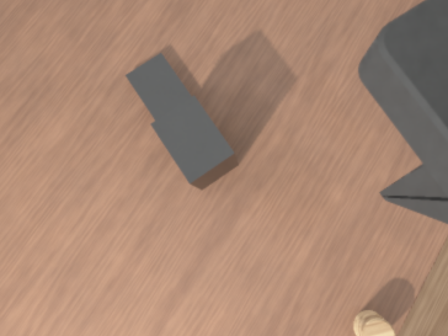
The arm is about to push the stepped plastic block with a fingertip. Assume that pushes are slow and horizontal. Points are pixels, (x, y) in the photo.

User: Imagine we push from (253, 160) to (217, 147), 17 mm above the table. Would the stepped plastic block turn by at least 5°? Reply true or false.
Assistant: true
